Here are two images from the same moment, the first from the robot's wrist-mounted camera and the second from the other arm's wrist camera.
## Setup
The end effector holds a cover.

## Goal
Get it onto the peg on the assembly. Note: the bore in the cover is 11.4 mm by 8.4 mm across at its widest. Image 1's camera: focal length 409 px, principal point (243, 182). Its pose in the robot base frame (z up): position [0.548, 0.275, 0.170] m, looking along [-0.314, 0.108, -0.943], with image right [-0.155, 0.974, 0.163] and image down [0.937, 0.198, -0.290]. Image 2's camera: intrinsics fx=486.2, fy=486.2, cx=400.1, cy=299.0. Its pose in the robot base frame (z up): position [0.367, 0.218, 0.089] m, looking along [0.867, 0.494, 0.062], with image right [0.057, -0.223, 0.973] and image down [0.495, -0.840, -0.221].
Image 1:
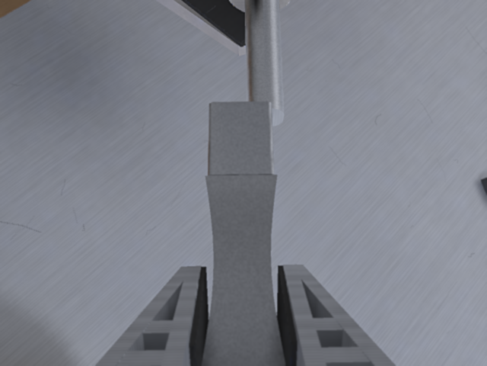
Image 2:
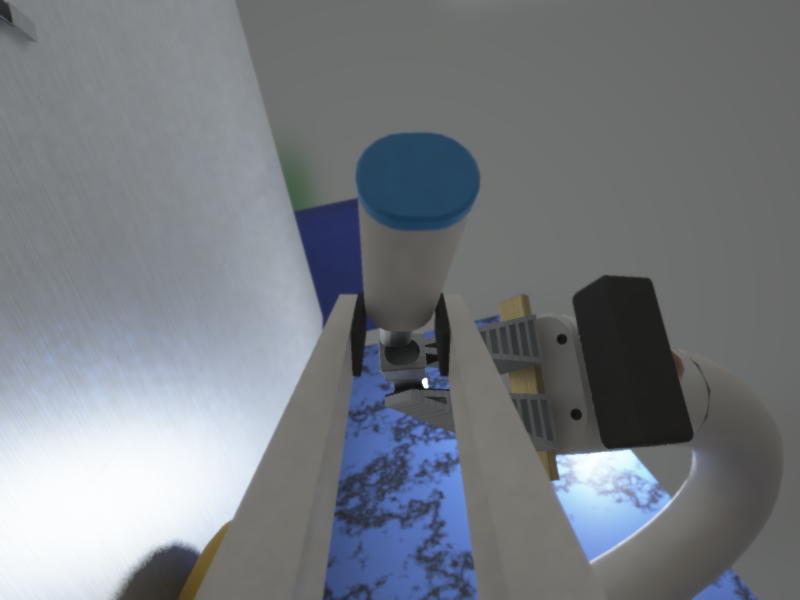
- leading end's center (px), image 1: (240, 120)
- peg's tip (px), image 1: (265, 118)
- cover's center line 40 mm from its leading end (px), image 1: (243, 330)
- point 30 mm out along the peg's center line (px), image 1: (270, 266)
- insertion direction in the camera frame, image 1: [-0.02, -0.97, 0.23]
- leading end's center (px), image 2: (402, 351)
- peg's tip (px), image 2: (395, 335)
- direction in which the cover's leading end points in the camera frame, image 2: [-0.07, -0.34, -0.94]
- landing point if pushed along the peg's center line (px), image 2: (402, 350)
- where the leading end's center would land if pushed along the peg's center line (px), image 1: (240, 115)
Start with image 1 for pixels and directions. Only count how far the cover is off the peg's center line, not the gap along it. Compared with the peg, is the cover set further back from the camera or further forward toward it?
Further forward
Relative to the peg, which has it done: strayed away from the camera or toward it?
toward
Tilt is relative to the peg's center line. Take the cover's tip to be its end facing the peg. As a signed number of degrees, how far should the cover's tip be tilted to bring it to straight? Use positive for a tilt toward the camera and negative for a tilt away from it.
+7°
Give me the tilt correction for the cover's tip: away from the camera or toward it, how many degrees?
Toward the camera, 7°
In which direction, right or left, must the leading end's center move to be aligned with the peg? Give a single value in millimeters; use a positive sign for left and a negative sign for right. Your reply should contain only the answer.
-5
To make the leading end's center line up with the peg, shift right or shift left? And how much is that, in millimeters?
right, 5 mm
